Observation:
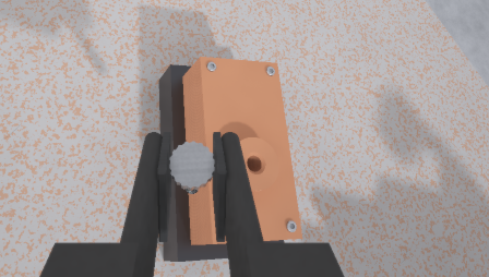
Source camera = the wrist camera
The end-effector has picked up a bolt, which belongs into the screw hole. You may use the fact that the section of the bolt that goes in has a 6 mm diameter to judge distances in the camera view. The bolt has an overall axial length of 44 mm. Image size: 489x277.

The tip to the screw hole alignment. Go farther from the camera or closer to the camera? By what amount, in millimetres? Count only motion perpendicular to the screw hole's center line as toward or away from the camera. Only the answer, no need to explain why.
35.8 mm farther
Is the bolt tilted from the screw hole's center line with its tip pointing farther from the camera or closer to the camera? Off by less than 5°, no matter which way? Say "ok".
farther
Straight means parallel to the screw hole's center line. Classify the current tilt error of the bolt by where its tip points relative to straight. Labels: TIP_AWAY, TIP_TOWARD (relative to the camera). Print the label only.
TIP_AWAY
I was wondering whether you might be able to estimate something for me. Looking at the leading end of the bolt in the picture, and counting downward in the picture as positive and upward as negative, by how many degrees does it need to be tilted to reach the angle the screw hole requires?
-8°
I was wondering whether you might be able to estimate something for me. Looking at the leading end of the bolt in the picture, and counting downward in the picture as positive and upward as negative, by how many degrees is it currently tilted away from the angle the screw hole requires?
+8°
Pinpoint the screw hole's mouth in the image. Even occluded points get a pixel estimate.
(255, 163)
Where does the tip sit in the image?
(192, 186)
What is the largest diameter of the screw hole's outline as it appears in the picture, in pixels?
17
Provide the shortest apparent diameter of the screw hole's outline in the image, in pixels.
14
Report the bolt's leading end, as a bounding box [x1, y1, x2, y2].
[184, 179, 199, 194]
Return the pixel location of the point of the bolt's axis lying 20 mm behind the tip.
(192, 177)
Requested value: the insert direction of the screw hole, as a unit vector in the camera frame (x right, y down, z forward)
[-0.32, 0.39, 0.86]
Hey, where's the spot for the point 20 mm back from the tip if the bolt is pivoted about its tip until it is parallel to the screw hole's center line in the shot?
(209, 179)
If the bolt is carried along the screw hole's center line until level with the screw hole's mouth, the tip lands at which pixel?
(185, 189)
